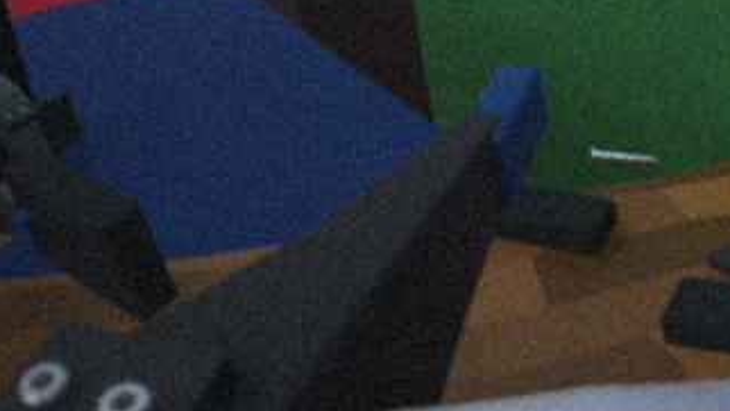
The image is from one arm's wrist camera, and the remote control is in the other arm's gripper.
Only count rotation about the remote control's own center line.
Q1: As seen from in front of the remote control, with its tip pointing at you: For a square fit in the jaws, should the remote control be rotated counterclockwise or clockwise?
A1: clockwise
